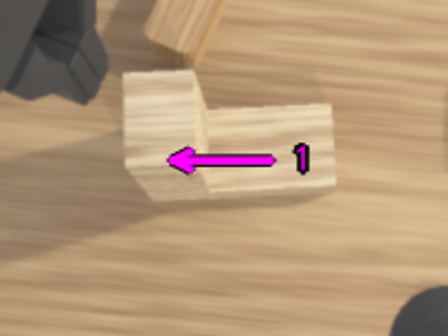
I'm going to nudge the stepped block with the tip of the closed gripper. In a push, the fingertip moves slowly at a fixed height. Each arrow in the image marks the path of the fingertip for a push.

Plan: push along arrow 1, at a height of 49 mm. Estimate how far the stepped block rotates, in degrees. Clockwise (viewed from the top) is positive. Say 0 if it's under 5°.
28
